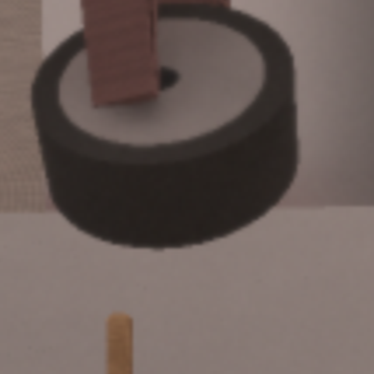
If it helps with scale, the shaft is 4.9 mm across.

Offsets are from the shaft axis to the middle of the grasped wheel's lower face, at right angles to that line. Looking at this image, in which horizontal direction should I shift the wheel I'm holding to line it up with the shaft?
To the left.

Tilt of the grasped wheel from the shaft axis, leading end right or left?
right

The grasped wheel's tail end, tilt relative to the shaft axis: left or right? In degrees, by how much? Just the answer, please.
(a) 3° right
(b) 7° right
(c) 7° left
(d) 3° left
c

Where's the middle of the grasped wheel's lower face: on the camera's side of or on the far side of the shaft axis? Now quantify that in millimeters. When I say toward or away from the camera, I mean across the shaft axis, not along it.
Hard to tell from this view: somewhere between 12.0 mm to the camera's side and 1.0 mm to the camera's side. I'd look again from closer, or from another side.

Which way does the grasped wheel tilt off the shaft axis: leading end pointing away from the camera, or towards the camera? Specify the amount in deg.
away, 30°
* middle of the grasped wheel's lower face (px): (171, 166)
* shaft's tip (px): (119, 314)
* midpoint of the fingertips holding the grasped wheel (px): (162, 138)
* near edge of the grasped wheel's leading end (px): (181, 250)
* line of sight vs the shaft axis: 75°
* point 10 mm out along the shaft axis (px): (119, 262)
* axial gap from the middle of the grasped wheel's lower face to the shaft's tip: 28.4 mm
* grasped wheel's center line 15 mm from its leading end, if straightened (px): (172, 82)
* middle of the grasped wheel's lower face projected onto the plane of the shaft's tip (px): (169, 319)
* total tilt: 31°
